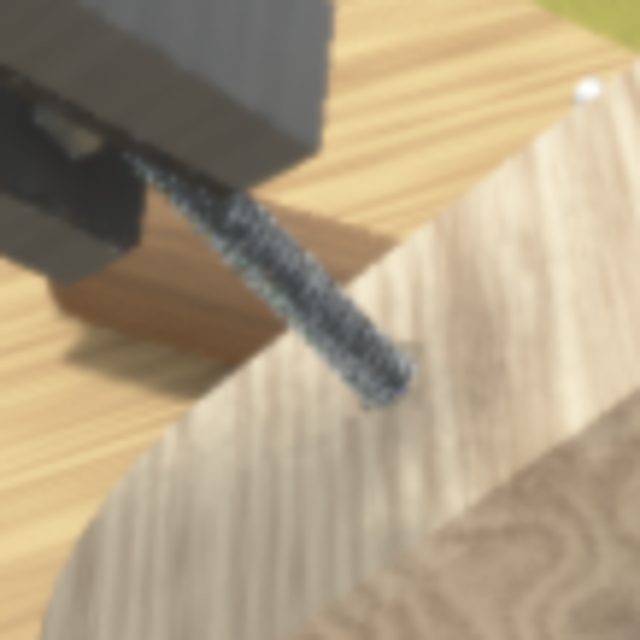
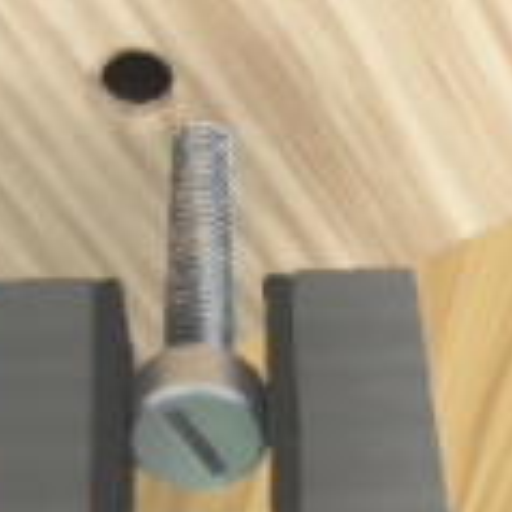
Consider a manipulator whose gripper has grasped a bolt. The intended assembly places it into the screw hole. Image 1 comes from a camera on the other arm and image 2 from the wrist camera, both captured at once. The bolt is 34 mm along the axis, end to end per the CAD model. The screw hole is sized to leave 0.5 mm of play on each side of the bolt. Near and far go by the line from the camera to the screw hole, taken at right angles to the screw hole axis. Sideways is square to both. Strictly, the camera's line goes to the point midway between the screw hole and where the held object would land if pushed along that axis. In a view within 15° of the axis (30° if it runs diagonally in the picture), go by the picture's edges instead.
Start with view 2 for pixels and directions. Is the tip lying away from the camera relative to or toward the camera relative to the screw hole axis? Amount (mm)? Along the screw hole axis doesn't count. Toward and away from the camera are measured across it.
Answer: away, 3.8 mm
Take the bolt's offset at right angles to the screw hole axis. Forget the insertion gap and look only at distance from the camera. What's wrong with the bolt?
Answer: Too far from the camera.
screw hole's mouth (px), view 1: (380, 377)
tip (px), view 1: (394, 388)
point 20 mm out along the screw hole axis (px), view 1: (210, 200)
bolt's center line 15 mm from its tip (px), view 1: (263, 253)
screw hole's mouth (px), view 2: (136, 90)
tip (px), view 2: (201, 144)
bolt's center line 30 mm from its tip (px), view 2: (197, 400)
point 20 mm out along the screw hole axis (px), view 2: (127, 248)
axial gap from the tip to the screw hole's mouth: 1.3 mm
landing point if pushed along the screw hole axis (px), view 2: (201, 134)
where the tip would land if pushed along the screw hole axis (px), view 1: (405, 399)
